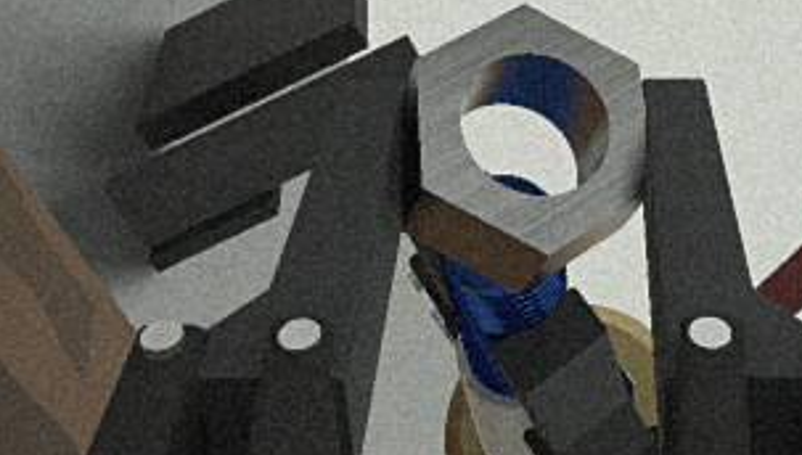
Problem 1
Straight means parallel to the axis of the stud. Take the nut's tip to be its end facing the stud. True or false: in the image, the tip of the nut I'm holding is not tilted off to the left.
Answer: False

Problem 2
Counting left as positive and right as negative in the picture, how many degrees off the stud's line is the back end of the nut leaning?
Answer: -16°

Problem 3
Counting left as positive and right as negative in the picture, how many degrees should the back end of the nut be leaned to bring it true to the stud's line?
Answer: 16°

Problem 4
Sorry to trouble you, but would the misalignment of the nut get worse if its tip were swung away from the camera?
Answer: Yes

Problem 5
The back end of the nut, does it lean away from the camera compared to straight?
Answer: No

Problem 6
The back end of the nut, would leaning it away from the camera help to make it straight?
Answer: Yes

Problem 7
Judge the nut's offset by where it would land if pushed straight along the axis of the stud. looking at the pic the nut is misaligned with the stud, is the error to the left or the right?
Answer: to the right

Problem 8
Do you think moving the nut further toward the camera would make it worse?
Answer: No

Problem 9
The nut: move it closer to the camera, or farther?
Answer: Closer
